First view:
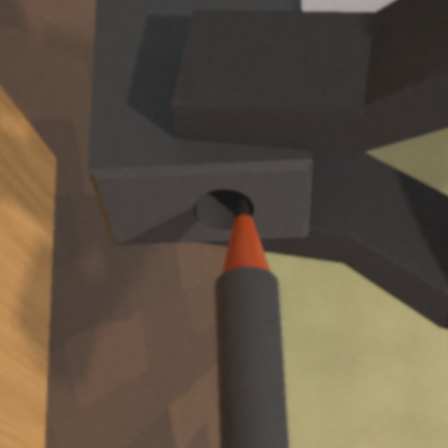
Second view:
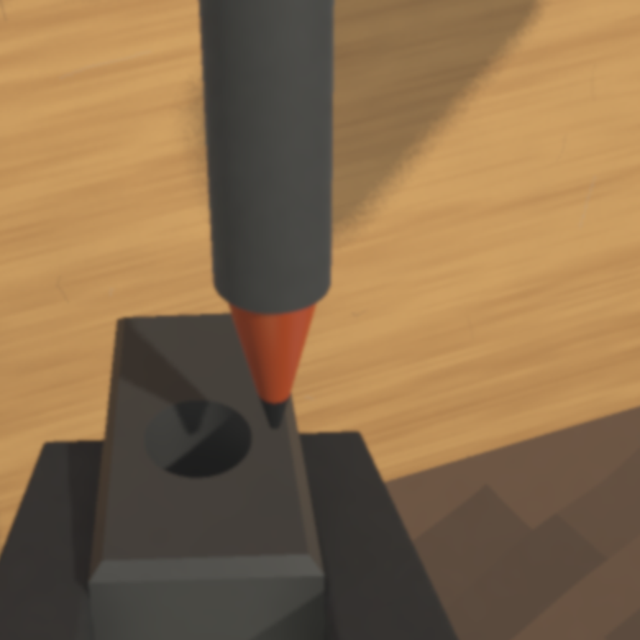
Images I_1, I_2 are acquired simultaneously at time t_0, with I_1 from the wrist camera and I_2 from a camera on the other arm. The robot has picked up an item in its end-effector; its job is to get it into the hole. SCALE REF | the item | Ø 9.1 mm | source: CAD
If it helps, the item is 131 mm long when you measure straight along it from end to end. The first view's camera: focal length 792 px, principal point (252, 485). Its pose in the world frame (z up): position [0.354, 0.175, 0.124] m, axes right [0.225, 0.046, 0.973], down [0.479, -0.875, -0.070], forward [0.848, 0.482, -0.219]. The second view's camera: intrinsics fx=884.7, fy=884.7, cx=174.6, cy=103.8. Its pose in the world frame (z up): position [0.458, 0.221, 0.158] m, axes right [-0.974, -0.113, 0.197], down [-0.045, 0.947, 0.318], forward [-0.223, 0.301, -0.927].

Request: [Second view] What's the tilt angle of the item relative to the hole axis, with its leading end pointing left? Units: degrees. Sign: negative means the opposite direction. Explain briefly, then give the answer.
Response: Leading end at (274, 425)
30 mm back along its center line: (267, 92)
If it were straight, that would be at (273, 89)
The difference has a component of 5.9 px left
At about 14.21 px/mm, that's 5.9 / 14.21 = 0.4 mm
Its back end leans asin(0.4 / 30) = 1° that way, so its leading end points right
So: -1

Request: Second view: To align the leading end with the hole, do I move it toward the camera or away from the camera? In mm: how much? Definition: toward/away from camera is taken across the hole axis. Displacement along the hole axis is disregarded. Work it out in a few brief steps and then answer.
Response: The second view: leading end at (274, 425), hole at (197, 436)
The first view: leading end at (242, 200), hole at (223, 210)
Let g be the gap along the axis, d the offset away from the second view's camera, and s the offset to the right in the second view
s ≈ 6.6 mm
In the second view it looks 0.6 mm out along the axis: 0.74 g + 0.67 d - 0.04 s = 0.6
In the first view it looks 2.8 mm across the axis (right is positive): -1.0 d = 2.8
Solving: g = 3.7 mm, d = -2.8 mm
So: Away, 2.8 mm

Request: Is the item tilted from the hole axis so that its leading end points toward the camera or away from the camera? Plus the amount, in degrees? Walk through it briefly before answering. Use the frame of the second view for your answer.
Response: If it were straight, the item would be seen about 48° from end-on
It's seen about 47° from end-on
Its back end leans 48 - 47 = 1° toward the camera, so its leading end points away from the camera
So: Away, 1 degree

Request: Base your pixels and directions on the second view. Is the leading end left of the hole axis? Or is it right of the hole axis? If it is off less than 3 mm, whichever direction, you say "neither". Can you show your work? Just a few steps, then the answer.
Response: Leading end at (274, 425), hole at (197, 436)
Gap along the axis ≈ 3.7 mm
Pushed straight in, it lands at (274, 460)
Its miss has a component of 76.4 px right
Scale that way ≈ 11.56 px/mm
Offset = 76.4 / 11.56 = 6.6 mm
So: Right
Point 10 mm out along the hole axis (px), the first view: (225, 264)
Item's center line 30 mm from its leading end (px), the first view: (251, 384)
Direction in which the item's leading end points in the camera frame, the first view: [-0.04, -0.94, 0.33]
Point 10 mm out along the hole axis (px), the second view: (193, 343)
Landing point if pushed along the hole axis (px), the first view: (241, 180)

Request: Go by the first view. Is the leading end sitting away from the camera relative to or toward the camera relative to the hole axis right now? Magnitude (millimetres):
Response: Toward, 6.6 mm

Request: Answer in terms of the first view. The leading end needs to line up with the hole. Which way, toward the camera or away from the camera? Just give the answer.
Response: Away
